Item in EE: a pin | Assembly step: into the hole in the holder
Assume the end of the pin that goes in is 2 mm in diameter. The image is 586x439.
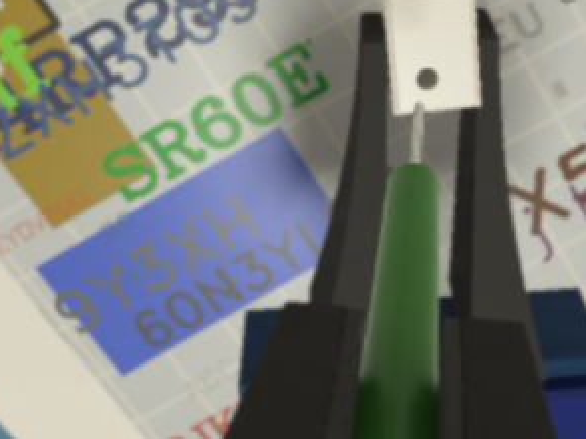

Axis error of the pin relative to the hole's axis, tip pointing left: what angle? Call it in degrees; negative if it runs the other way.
-7.4
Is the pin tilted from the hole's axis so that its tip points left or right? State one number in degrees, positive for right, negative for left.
7.4
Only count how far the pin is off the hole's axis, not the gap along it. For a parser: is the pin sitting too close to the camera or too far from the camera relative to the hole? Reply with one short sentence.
It is too close to the camera.
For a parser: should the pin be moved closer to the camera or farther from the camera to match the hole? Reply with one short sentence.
It should be moved farther from the camera.
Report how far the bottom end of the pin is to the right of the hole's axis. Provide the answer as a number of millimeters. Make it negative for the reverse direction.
-2.7
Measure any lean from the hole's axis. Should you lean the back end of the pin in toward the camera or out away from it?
away
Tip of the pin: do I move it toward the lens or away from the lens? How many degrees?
Toward the lens, 3.4°
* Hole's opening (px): (427, 78)
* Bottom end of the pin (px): (419, 100)
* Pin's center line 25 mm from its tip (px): (415, 161)
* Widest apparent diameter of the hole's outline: 22 px
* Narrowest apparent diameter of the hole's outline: 21 px
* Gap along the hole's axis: 15.6 mm
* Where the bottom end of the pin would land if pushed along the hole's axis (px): (411, 70)
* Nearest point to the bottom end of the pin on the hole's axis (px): (437, 110)
